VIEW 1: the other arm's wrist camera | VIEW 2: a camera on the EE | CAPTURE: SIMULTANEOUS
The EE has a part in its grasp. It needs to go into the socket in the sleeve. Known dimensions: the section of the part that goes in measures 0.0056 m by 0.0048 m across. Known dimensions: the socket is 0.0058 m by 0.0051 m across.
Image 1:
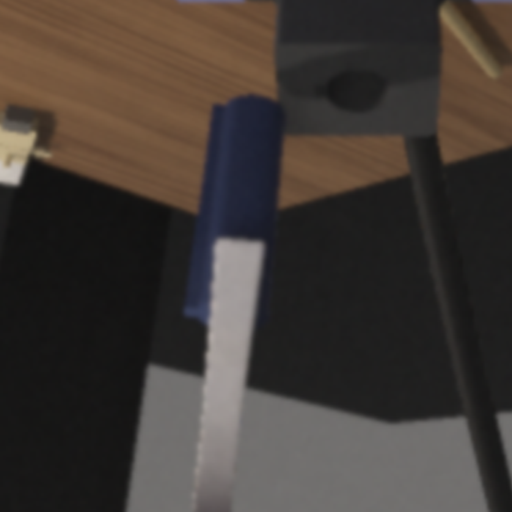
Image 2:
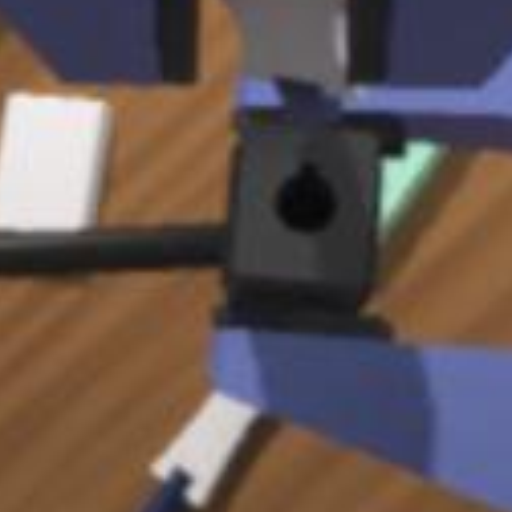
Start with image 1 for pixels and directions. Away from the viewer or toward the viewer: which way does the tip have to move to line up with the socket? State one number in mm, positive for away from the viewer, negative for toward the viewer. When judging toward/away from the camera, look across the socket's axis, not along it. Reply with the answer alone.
-0.5
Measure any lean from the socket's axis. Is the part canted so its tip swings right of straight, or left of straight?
Right
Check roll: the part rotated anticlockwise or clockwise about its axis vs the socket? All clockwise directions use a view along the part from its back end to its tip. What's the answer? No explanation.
clockwise
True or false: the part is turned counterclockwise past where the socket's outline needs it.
False
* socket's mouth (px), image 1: (358, 91)
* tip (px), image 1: (254, 111)
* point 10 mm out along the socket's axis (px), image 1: (357, 201)
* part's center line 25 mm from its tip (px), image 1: (218, 445)
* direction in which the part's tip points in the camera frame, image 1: [0.03, -0.77, 0.64]
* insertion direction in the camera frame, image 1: [0.00, -0.71, 0.70]
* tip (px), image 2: (313, 105)
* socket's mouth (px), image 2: (305, 203)
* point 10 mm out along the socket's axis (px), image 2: (308, 188)
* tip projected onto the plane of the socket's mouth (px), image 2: (313, 109)
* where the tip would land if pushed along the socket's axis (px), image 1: (256, 91)
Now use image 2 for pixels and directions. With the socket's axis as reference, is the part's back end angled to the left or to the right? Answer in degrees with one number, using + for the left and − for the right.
5
